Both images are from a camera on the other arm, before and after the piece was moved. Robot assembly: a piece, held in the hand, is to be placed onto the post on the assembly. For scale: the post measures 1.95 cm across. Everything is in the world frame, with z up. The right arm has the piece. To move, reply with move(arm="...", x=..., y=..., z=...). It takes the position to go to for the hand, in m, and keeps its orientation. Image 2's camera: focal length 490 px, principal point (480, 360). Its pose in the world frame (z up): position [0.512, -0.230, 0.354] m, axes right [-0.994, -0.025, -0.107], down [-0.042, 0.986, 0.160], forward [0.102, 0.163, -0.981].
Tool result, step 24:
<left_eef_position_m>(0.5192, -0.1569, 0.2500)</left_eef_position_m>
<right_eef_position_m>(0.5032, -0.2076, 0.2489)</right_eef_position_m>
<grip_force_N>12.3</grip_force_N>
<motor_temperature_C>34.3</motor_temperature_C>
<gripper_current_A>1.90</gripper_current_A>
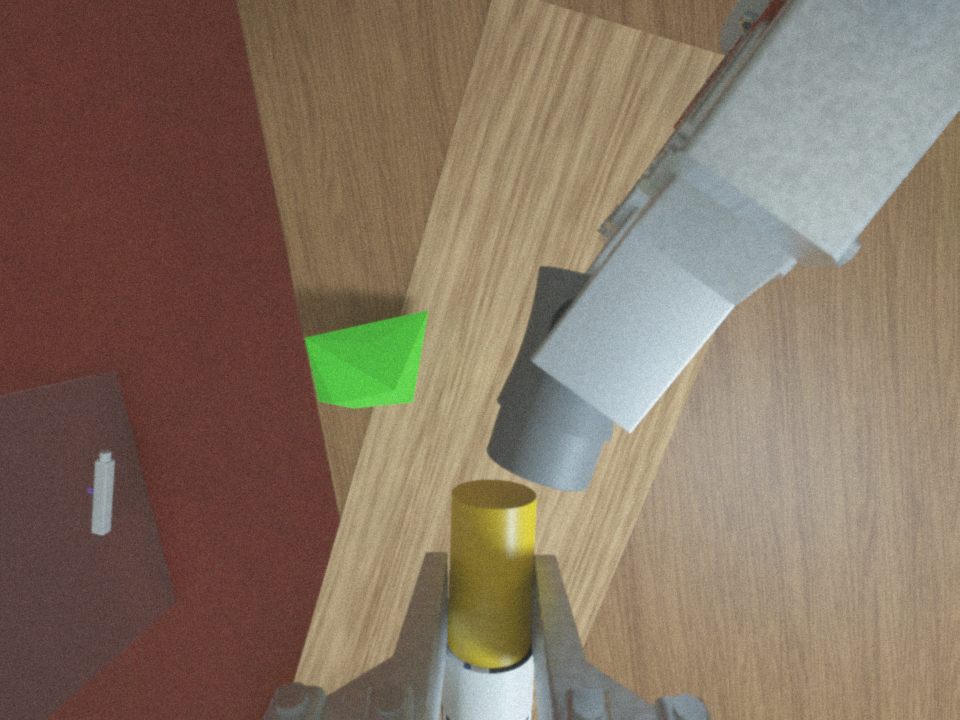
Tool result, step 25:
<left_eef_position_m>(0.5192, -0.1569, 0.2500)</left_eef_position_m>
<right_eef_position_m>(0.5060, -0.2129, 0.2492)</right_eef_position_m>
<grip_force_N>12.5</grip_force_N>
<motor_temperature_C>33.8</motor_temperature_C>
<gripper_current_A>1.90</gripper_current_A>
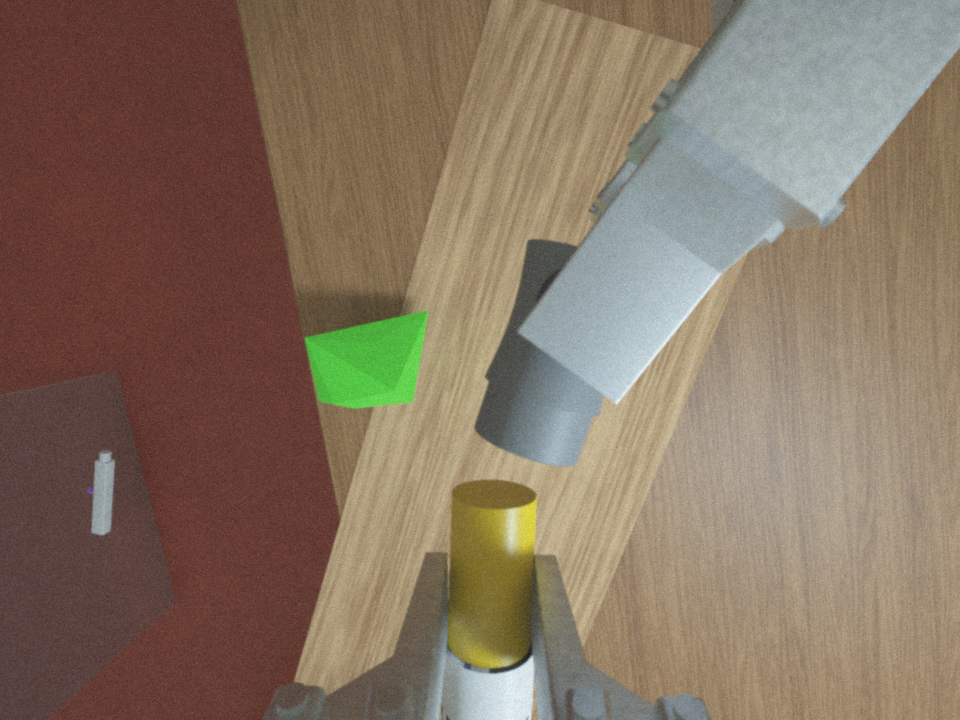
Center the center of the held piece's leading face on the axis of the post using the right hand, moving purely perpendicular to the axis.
move(arm="right", x=0.5126, y=-0.2126, z=0.2462)
